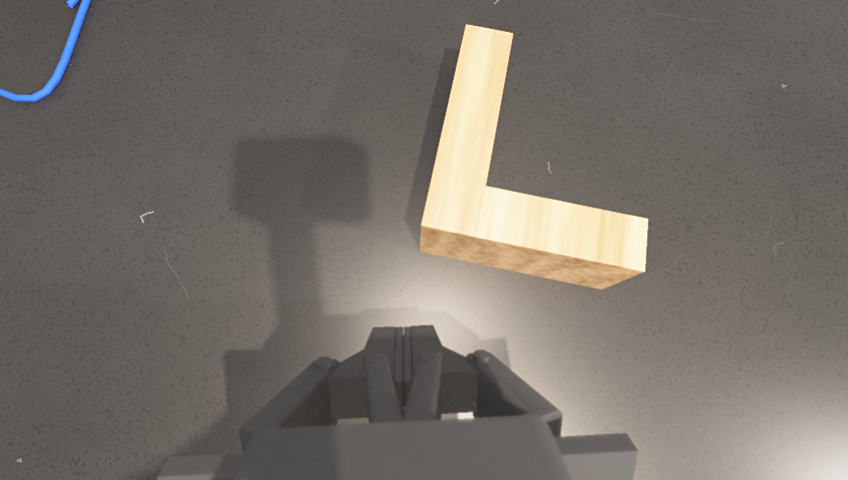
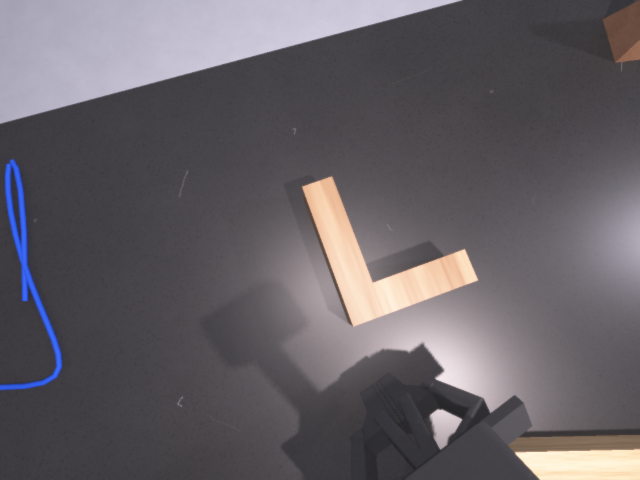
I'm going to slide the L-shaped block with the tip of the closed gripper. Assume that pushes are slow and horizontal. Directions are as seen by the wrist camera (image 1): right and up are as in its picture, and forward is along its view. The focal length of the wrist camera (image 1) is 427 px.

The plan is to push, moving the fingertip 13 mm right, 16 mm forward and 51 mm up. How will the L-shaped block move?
It slides, and turns clockwise by about 15° (seen from above).

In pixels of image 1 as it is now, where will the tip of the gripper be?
(439, 199)

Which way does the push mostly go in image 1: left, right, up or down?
up

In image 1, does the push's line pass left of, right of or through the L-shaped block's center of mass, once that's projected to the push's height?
Left of it

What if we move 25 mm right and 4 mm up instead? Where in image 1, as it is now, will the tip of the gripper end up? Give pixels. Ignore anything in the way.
(475, 332)

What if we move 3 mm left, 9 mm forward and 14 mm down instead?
(396, 375)

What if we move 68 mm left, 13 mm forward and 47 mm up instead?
(223, 210)

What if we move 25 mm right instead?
(476, 344)
